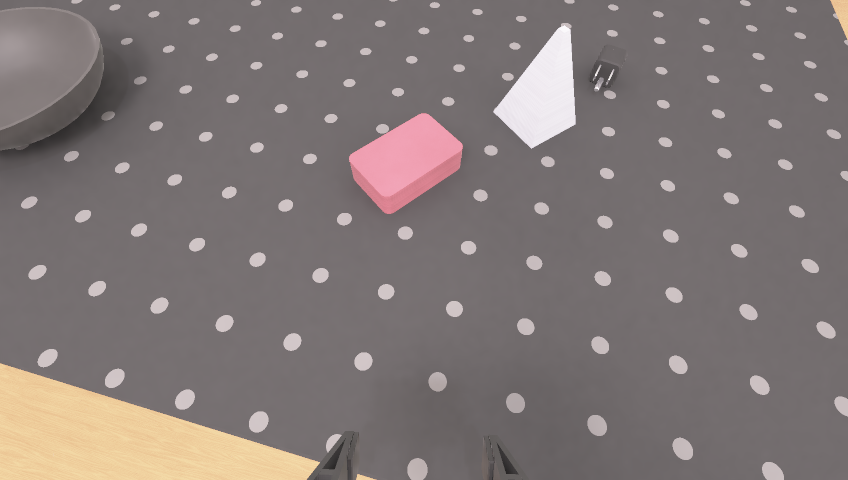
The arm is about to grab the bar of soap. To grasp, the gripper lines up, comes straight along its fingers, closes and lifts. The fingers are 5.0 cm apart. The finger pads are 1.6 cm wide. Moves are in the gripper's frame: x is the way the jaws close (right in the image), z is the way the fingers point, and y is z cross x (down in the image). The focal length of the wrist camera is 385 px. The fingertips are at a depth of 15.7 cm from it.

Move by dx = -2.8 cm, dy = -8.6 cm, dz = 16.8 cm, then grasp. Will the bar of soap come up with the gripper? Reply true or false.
false

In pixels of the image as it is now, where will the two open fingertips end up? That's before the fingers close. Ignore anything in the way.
[359, 197] and [423, 199]

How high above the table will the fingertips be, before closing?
1.1 cm

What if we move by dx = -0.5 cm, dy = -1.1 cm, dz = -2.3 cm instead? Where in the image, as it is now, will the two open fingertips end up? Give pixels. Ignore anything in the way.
[331, 469] and [477, 473]

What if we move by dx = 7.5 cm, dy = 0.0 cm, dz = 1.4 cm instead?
[534, 429] and [647, 432]
